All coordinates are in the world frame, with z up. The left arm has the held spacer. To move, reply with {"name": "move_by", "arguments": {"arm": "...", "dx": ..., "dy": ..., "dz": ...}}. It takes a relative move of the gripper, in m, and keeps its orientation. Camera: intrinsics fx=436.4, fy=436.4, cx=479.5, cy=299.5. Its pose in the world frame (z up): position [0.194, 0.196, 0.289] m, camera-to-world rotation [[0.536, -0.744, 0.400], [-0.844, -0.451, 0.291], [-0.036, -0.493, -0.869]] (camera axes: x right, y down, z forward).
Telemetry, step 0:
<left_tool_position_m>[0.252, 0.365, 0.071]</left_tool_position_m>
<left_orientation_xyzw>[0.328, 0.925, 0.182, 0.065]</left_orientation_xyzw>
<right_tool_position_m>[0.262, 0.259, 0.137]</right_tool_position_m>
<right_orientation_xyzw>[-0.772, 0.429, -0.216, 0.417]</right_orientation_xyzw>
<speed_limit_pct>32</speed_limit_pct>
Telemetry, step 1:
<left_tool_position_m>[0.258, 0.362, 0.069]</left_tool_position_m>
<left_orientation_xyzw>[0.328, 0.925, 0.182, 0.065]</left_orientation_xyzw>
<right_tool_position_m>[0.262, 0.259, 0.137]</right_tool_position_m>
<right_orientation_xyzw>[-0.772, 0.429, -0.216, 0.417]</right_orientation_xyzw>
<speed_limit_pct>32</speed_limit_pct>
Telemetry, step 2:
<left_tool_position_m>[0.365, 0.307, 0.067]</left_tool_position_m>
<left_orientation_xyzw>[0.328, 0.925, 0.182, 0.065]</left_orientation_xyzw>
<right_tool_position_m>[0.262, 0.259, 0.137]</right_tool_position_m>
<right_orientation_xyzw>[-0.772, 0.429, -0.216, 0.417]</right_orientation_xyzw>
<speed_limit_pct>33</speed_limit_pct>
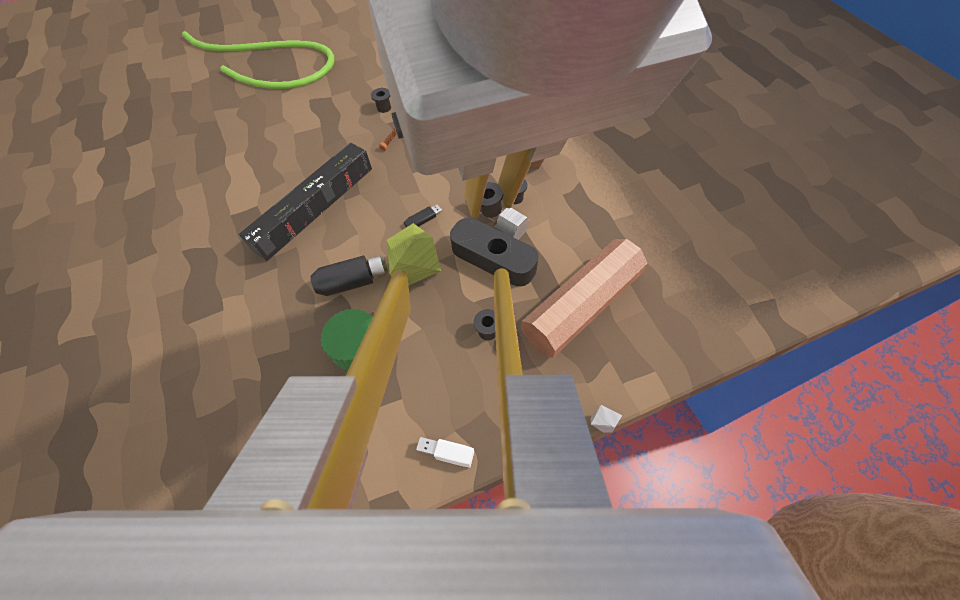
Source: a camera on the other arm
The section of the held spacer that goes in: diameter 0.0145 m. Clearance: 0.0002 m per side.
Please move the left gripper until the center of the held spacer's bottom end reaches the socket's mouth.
{"name": "move_by", "arguments": {"arm": "left", "dx": 0.000, "dy": -0.005, "dz": -0.039}}
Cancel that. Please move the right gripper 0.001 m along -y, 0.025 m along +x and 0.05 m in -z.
{"name": "move_by", "arguments": {"arm": "right", "dx": 0.025, "dy": -0.001, "dz": -0.050}}
